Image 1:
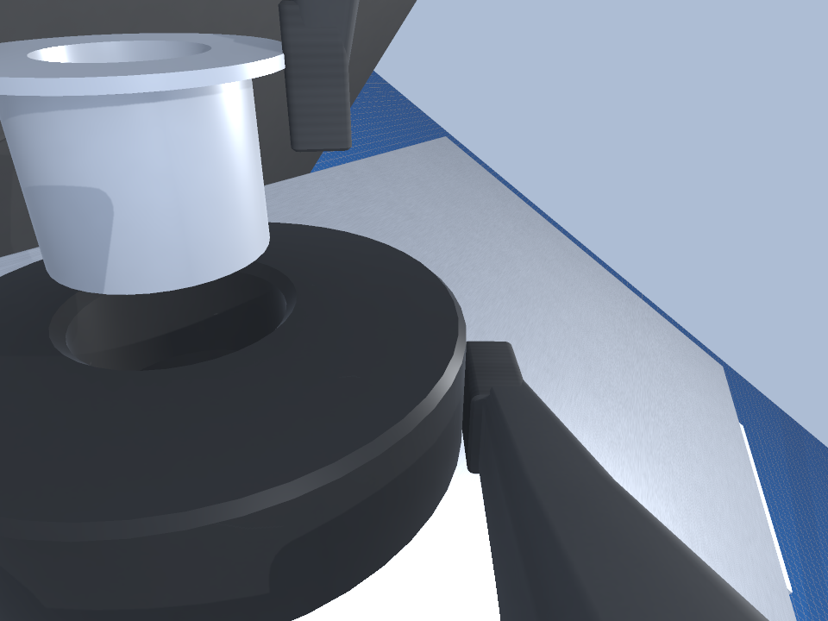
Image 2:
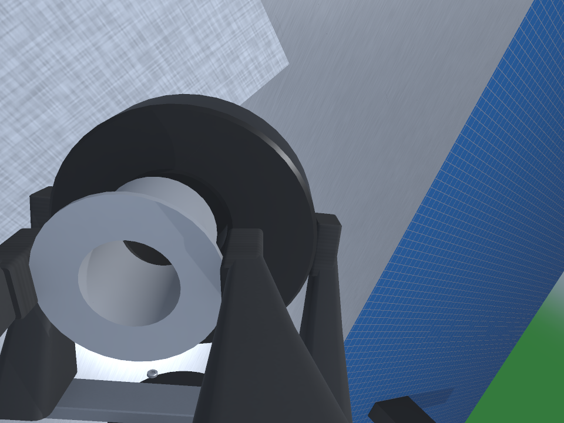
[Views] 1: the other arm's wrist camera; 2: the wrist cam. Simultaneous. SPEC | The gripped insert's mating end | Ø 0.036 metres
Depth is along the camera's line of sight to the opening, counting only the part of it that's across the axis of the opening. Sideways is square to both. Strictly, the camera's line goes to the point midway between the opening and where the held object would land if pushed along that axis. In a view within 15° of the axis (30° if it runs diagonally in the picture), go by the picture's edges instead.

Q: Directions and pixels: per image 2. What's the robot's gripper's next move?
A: Shift the gripped insert 2.9 mm to the right and 1.9 mm away from the viewer. Then guide it straight in.
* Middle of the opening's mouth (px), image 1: [178, 304]
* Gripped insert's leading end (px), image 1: [163, 246]
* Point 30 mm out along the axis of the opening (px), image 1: [144, 131]
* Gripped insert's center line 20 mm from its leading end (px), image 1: [139, 128]
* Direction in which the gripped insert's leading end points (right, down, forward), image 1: [0.00, 0.87, 0.49]
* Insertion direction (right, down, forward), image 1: [0.00, 0.87, 0.49]
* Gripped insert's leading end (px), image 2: [159, 230]
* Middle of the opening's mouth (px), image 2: [172, 226]
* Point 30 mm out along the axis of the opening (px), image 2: [149, 272]
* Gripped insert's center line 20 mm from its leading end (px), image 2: [142, 262]
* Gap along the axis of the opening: 9.9 mm
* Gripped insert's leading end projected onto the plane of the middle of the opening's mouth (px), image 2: [166, 218]
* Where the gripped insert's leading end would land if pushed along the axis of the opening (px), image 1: [173, 296]
